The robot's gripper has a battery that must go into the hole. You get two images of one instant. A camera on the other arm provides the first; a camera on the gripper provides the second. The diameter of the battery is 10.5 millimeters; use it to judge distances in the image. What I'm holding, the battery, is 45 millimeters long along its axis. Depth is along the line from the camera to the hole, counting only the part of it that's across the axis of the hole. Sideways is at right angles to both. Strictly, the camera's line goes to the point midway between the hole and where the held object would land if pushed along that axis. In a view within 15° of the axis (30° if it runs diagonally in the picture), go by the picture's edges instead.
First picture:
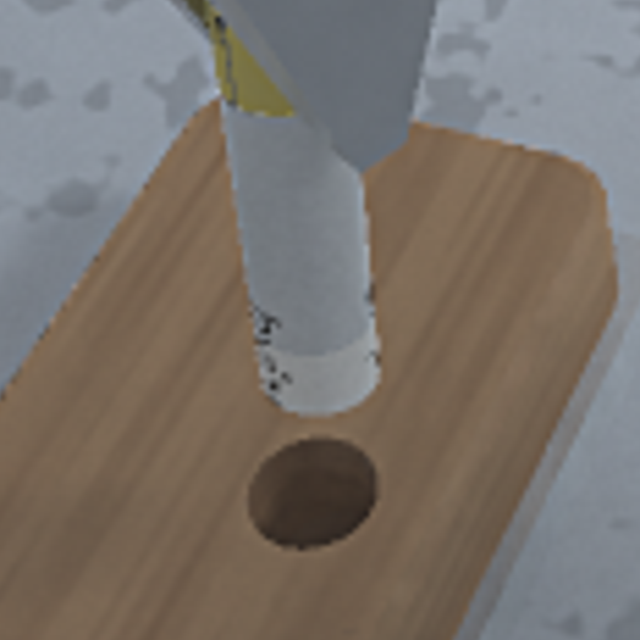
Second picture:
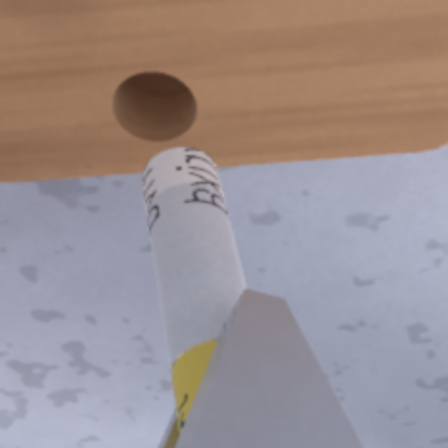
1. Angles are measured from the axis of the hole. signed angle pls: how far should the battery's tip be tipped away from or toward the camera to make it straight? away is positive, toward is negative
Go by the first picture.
+6°

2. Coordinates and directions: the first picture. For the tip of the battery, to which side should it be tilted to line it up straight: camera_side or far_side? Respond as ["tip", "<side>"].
["tip", "far_side"]

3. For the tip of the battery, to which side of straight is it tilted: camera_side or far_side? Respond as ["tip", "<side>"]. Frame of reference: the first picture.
["tip", "camera_side"]

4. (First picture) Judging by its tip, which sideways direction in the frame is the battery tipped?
Left

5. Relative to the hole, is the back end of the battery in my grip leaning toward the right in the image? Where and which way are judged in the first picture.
Yes

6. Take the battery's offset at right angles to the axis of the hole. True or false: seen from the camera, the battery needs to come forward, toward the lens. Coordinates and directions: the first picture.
True

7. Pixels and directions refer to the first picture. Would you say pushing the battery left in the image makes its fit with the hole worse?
No

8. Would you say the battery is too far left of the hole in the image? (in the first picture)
No

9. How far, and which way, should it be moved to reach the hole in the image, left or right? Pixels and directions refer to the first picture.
4.2 mm left
